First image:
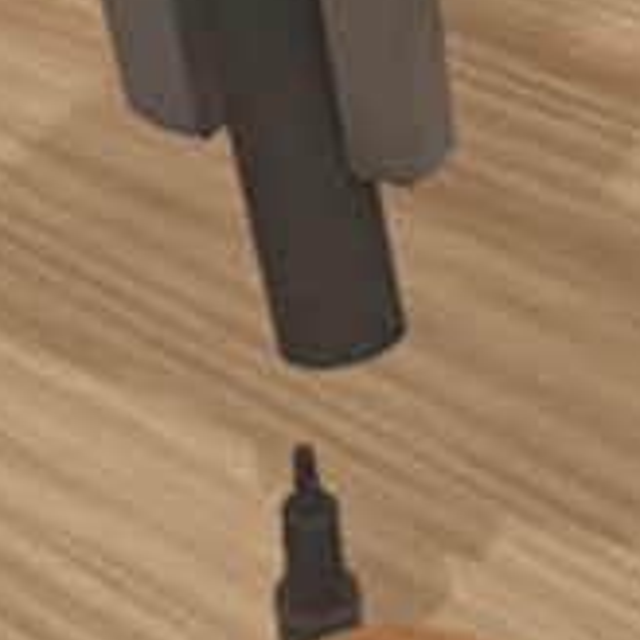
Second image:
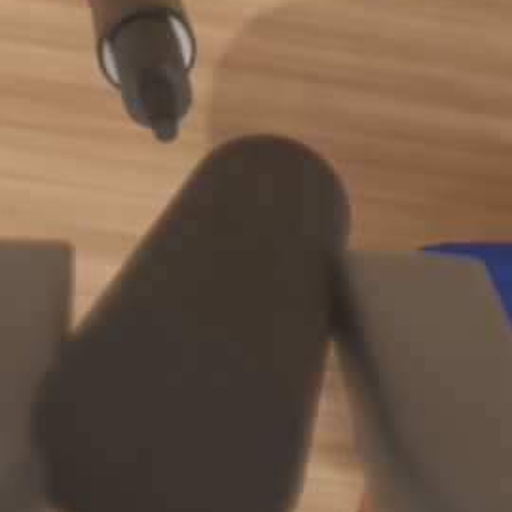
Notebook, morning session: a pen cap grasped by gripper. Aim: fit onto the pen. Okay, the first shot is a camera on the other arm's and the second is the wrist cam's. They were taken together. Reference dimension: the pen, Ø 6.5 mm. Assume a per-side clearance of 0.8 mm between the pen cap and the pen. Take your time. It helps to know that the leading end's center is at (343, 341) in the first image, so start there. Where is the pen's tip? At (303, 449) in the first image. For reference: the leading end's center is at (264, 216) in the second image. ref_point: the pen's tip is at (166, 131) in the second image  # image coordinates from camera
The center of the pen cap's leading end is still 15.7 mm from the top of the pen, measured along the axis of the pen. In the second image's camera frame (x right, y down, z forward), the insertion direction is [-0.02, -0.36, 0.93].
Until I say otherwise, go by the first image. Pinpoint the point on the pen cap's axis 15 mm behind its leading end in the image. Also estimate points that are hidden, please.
(309, 183)
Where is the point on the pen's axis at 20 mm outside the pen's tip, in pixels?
(288, 286)
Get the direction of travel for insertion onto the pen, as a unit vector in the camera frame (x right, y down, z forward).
[0.03, 0.74, 0.67]
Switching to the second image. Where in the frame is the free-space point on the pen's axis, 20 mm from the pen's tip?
(193, 242)
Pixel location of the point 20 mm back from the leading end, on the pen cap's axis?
(226, 304)
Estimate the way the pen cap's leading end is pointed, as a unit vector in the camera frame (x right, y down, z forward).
[0.24, -0.18, 0.95]
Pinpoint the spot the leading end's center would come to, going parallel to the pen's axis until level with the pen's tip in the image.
(233, 132)
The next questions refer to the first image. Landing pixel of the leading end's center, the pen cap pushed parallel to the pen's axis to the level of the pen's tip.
(352, 468)
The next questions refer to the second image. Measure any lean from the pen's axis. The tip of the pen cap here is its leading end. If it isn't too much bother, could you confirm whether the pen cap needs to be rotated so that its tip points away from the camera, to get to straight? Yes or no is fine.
No
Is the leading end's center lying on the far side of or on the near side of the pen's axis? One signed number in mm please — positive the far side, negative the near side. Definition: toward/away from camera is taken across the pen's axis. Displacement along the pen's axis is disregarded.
2
